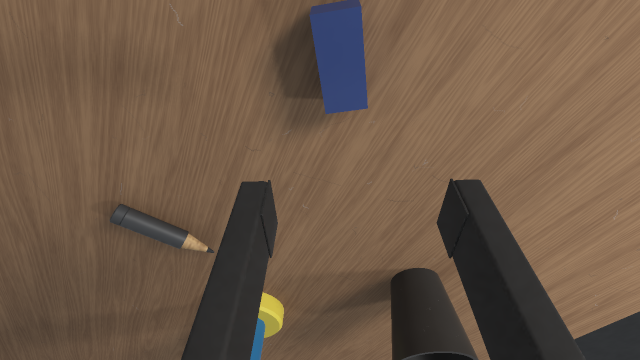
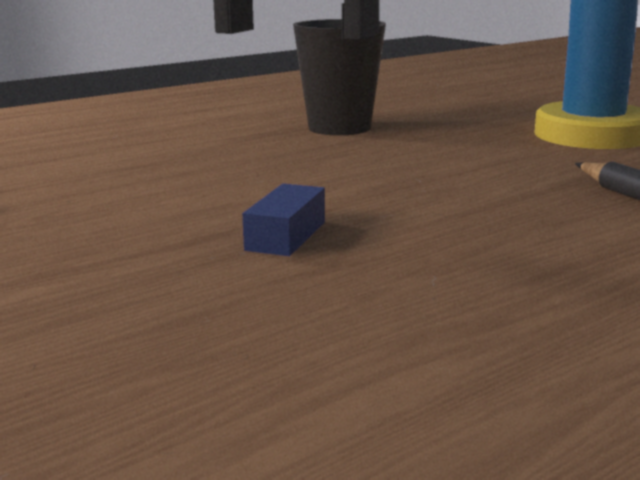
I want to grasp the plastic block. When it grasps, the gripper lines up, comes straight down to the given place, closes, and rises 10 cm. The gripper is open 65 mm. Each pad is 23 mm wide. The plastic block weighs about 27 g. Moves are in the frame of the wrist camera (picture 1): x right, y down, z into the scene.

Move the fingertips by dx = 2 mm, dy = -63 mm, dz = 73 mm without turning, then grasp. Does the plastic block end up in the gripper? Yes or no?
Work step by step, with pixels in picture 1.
Open fingertips: [294, 93] and [398, 91]
Their height above the table: 9 mm
Way in: clear.
The fingers overlap it by 12 mm from their tips.
Width at the pads: 27 mm
Once gripped, the pads press on it head-on.
Weight: about 27 g
Center of mass: [340, 59], 21 mm horizontally from the middle of where it's gripped
The pads can hold that.
Answer: Yes
